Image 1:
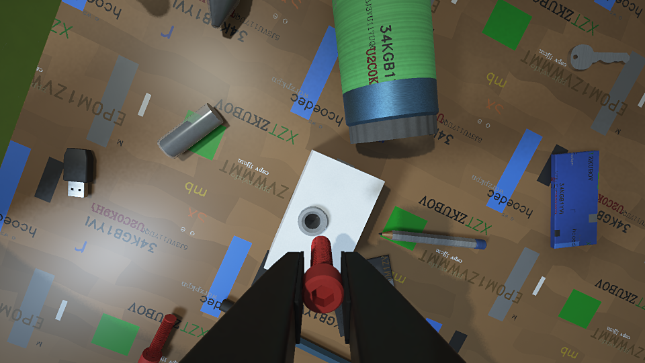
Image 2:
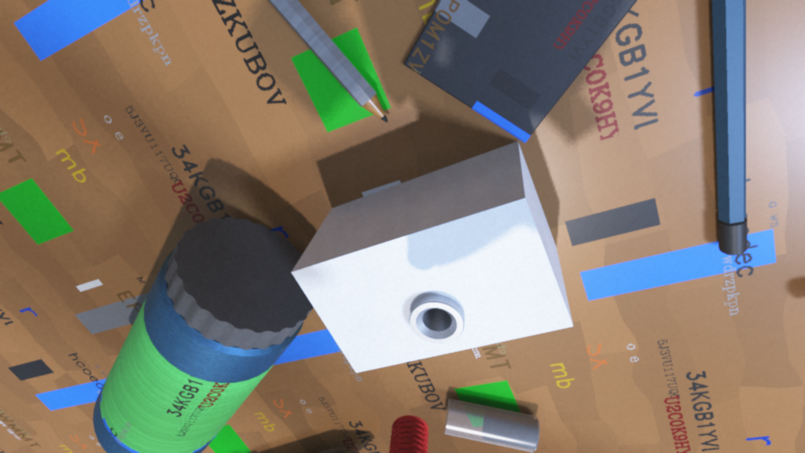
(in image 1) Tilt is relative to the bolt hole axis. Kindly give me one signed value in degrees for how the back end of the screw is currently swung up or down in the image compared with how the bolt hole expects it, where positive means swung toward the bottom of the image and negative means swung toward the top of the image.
+5°

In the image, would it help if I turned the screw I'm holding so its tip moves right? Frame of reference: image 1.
No

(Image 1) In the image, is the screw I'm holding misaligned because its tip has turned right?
Yes

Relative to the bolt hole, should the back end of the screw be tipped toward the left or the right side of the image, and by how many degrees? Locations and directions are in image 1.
Toward the right side, 2 degrees

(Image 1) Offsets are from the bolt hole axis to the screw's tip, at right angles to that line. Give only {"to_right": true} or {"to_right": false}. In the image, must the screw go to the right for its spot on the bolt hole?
{"to_right": false}

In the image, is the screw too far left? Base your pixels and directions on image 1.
No

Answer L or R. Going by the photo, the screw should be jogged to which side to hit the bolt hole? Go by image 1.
L
